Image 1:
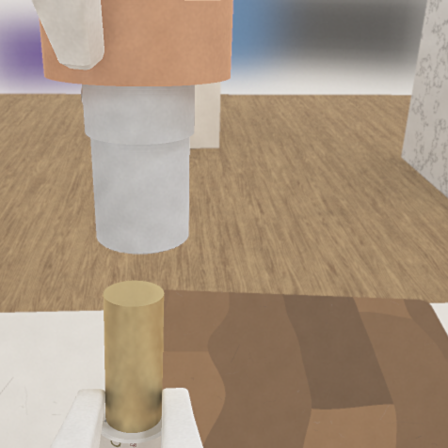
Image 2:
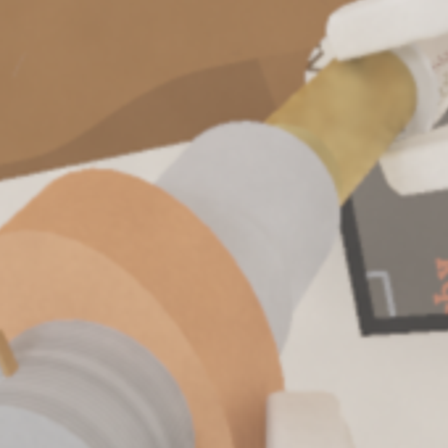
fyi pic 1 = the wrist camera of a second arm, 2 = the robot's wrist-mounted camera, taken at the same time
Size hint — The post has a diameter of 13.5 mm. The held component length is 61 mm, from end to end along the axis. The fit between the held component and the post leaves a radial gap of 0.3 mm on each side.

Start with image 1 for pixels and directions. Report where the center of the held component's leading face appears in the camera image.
(143, 234)

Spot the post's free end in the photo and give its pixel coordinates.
(133, 292)

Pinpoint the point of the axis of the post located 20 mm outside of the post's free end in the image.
(133, 207)

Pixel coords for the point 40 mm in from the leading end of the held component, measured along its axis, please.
(137, 36)

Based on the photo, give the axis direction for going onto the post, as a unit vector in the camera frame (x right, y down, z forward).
[-0.04, 0.94, 0.32]

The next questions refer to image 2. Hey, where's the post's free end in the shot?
(288, 178)

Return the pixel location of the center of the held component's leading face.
(254, 204)

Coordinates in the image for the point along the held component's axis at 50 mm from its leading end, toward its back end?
(71, 444)

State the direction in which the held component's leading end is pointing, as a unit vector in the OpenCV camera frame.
[0.28, -0.24, 0.93]

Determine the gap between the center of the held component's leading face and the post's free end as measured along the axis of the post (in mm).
15 mm

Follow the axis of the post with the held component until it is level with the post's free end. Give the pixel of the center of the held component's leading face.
(300, 156)

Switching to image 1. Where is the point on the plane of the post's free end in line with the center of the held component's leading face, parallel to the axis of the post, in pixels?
(142, 298)

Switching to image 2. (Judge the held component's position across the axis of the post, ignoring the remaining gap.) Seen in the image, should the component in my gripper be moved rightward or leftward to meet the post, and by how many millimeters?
Leftward, 2 mm

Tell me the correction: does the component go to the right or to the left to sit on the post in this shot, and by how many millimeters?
To the left, 2 millimeters

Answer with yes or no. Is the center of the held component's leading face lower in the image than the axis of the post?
No

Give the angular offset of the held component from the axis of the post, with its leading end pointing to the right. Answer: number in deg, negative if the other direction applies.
-4.2

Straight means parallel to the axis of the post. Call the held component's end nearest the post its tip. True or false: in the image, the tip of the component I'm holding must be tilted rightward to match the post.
True

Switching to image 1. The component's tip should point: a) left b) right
a

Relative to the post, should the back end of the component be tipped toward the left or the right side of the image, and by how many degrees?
Toward the right side, 1.7 degrees
